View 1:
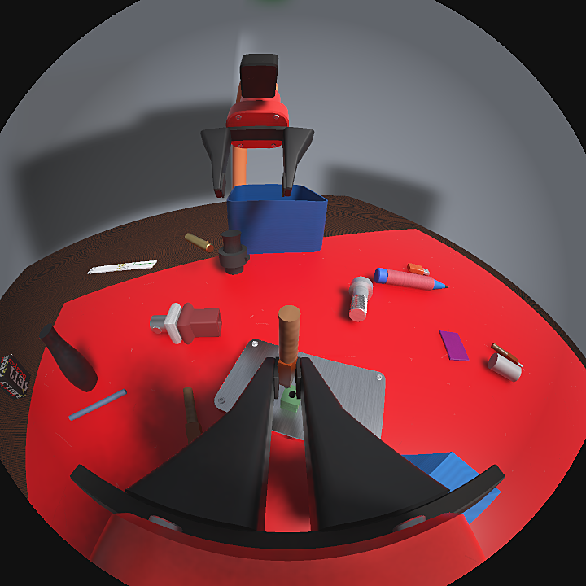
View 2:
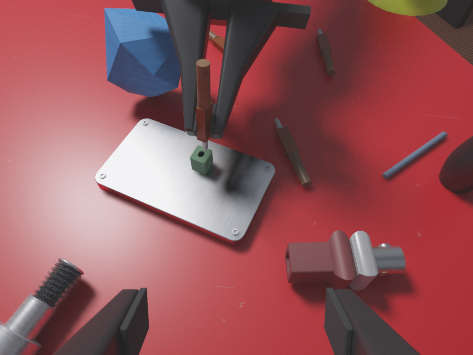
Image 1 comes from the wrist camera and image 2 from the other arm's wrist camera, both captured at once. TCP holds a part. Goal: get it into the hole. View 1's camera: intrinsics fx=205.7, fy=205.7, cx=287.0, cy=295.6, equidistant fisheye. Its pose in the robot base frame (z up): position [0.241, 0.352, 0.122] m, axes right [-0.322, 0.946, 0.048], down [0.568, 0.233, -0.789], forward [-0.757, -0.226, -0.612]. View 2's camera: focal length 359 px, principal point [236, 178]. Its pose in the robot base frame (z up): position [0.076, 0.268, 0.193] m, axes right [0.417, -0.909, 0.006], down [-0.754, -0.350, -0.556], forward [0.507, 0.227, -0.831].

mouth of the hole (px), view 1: [292, 394]
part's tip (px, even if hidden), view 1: [287, 386]
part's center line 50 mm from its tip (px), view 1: [288, 331]
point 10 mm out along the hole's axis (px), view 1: [293, 386]
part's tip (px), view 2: [205, 149]
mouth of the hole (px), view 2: [201, 154]
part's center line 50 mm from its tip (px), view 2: [203, 79]
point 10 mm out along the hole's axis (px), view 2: [199, 143]
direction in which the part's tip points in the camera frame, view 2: [-0.05, 0.64, 0.77]
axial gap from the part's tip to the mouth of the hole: 6.9 mm
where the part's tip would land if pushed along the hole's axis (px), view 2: [205, 156]
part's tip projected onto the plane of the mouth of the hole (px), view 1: [286, 391]
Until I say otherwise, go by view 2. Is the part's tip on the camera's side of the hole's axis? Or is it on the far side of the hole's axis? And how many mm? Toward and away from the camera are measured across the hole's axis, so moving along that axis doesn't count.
camera's side, 2.4 mm
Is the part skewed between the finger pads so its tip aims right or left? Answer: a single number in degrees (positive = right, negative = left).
1
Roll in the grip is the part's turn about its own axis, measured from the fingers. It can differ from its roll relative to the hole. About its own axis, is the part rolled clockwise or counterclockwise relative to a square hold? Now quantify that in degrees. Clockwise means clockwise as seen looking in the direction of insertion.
Hard to tell from this view: somewhere between 34° clockwise and 3° counterclockwise. A closer look or another angle would help.
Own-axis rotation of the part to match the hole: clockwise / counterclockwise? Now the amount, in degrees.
Hard to tell from this view: somewhere between 21° clockwise and 17° counterclockwise. I'd look again from closer, or from another side.
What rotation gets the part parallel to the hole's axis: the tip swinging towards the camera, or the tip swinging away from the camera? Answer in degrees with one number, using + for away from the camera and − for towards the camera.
5
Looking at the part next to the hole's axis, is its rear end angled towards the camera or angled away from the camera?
away
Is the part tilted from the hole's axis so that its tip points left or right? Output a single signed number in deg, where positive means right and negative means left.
-3
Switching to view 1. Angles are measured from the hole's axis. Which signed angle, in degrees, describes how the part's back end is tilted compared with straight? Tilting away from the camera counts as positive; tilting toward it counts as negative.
-6°
